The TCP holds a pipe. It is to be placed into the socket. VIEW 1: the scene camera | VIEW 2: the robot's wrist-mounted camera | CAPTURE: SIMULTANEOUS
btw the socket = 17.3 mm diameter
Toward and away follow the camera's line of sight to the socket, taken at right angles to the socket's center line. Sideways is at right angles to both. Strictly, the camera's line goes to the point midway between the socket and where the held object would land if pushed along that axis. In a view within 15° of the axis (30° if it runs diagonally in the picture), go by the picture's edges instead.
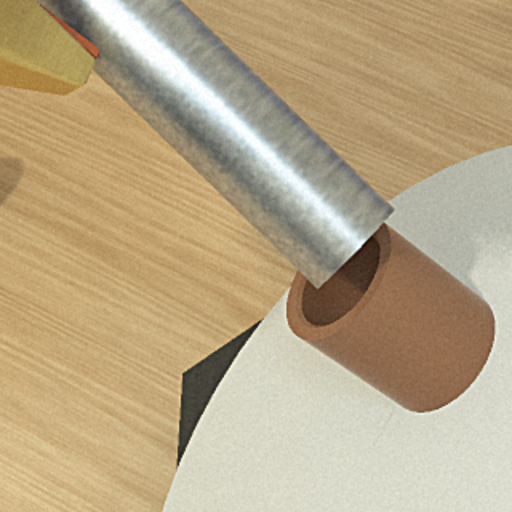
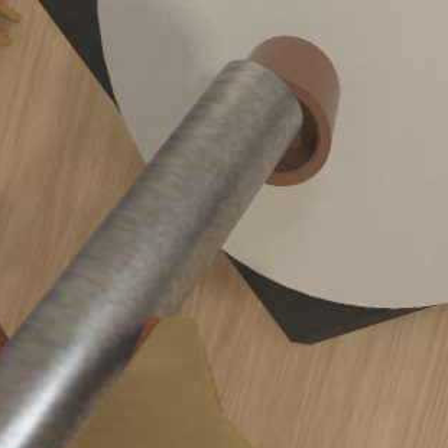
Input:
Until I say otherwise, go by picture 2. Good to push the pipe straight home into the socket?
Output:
No. Swing the pipe's back end 11° right and 30° towards the camera, pivoting on its leading end. Shift the pipe 5 mm right and 7 mm away from the camera. Then guide it straight in.
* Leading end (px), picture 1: (355, 249)
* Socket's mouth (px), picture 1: (337, 276)
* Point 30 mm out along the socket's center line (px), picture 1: (199, 177)
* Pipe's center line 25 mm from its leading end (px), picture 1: (239, 135)
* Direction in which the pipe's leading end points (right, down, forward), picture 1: [0.72, 0.70, 0.03]
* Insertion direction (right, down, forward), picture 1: [0.71, 0.47, 0.52]
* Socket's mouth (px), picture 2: (275, 135)
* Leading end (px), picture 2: (262, 100)
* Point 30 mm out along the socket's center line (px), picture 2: (248, 210)
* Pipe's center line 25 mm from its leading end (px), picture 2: (191, 197)
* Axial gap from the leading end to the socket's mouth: 5 mm
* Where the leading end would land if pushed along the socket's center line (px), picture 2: (266, 91)
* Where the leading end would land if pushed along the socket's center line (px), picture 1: (376, 264)
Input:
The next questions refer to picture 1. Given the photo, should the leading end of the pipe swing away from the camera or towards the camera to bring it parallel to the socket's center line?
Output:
Away
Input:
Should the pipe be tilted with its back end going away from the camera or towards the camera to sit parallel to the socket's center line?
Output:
Towards
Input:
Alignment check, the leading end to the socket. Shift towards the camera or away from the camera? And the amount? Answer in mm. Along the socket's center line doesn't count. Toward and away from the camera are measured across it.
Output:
7 mm away
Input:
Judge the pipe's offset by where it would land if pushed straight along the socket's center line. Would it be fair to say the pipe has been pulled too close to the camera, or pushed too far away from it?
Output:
pulled
